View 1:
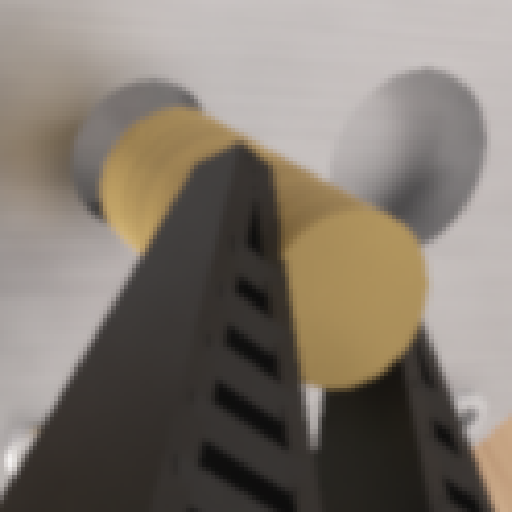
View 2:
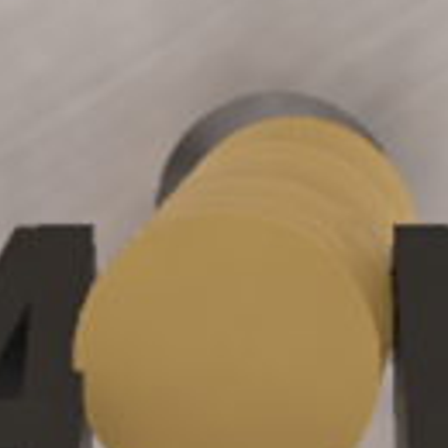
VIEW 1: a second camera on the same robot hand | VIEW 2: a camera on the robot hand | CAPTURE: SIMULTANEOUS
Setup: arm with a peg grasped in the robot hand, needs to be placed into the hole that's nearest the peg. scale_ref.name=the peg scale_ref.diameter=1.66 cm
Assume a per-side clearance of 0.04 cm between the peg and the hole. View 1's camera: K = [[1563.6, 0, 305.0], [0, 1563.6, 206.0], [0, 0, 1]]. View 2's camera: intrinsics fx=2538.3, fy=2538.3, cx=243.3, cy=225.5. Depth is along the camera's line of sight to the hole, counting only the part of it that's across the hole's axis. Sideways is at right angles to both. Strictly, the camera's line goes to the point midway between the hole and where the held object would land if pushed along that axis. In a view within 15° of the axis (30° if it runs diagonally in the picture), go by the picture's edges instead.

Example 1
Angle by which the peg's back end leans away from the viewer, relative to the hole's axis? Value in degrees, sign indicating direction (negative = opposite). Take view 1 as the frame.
-7
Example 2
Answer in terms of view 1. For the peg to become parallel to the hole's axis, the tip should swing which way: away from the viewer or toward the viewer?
toward
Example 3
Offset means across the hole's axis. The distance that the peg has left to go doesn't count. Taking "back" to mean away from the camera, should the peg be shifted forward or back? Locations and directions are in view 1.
forward
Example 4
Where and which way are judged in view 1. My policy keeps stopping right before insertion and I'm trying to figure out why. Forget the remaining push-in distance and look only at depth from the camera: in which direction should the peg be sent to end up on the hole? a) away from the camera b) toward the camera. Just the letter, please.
b
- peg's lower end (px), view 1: (173, 182)
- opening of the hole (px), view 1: (143, 155)
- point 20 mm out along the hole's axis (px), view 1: (234, 213)
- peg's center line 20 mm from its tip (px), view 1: (251, 235)
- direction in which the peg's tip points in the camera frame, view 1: [-0.46, -0.28, 0.85]
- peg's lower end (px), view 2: (296, 236)
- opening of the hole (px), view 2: (277, 213)
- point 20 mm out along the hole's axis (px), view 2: (281, 260)
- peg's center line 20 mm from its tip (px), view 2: (265, 292)
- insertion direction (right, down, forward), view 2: [0.00, -0.15, 0.99]
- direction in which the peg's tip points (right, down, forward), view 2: [0.12, -0.17, 0.98]
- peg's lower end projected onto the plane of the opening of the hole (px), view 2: (294, 222)
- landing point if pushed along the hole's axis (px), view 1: (147, 165)
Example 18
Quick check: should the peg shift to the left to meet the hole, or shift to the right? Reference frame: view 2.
It should shift to the left.
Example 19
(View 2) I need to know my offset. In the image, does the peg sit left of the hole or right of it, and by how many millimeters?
Right of it, 1.2 mm
